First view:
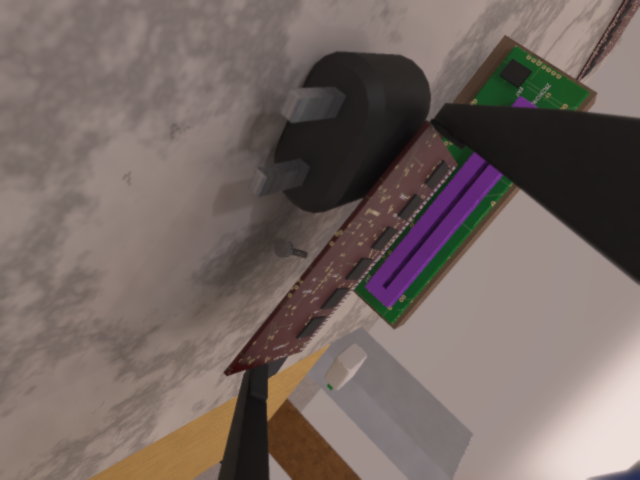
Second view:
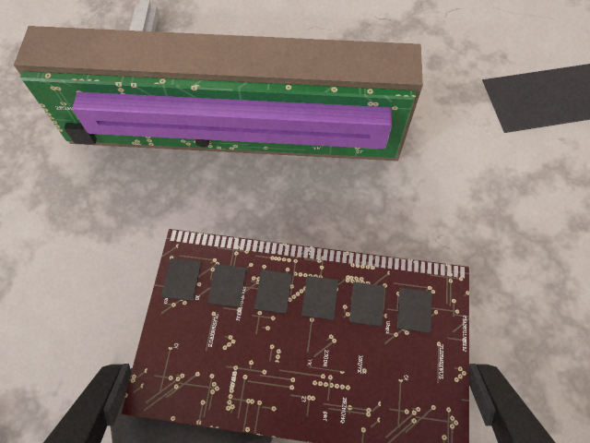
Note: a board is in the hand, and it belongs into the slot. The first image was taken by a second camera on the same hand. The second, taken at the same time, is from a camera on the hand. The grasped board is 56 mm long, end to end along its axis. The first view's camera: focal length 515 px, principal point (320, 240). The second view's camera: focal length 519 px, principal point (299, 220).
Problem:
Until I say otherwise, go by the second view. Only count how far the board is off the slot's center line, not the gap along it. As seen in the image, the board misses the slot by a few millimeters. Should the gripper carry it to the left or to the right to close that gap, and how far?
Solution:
To the left, 30.8 mm
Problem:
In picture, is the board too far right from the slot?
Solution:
Yes
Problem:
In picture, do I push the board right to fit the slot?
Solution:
No
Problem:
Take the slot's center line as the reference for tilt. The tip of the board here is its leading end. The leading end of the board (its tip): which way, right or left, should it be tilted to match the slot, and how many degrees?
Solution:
Left, 4°
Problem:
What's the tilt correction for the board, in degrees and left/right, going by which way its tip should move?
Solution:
4° left
